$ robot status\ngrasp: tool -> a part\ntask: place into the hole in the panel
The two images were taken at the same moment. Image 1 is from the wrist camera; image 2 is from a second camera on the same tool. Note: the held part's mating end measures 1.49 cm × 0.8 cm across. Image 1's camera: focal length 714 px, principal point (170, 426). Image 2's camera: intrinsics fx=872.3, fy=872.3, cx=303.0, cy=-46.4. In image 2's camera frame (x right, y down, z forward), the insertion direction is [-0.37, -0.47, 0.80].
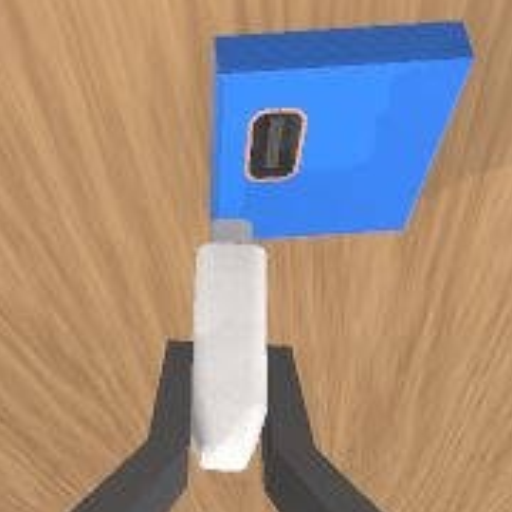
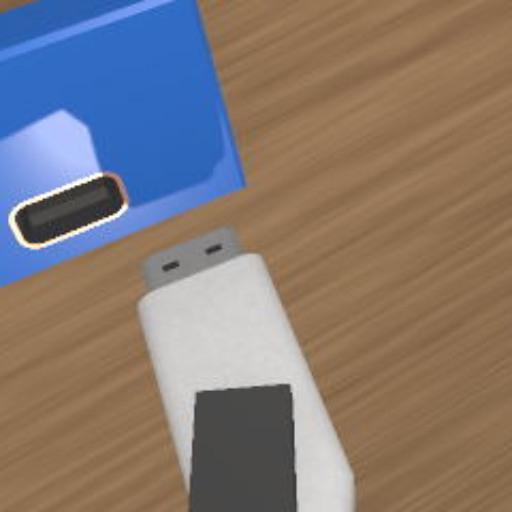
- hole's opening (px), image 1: (274, 146)
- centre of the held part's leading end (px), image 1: (229, 243)
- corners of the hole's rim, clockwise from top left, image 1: (254, 113), (304, 110), (293, 176), (247, 179)
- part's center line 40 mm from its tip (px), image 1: (225, 430)
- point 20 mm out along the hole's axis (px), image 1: (287, 234)
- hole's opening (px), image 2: (70, 210)
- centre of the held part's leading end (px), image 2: (190, 255)
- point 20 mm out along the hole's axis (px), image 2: (93, 316)
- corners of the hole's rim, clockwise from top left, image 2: (9, 211), (112, 171), (127, 209), (28, 249)
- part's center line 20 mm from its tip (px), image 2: (231, 374)
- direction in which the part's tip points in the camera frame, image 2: [-0.38, -0.56, 0.74]
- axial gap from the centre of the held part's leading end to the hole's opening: 9.7 mm
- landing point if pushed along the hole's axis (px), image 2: (174, 209)
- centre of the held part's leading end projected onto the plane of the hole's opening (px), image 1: (225, 204)
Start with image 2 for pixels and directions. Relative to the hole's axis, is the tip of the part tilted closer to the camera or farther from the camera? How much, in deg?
closer, 6°
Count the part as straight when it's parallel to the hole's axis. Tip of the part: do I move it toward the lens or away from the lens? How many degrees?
Away from the lens, 6°
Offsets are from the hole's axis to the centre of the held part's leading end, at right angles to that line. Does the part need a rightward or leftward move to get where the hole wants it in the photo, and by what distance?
Leftward, 15.1 mm
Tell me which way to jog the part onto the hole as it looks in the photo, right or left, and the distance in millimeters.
Left, 15.1 millimeters
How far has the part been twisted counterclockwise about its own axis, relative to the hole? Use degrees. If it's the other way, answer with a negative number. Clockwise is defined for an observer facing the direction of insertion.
-2
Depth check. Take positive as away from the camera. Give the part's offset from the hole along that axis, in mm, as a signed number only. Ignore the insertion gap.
+7.5
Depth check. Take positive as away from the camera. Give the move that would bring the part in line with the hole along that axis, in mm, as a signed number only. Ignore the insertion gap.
-7.5
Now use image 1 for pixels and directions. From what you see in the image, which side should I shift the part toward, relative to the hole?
The right
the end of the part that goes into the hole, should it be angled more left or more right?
left
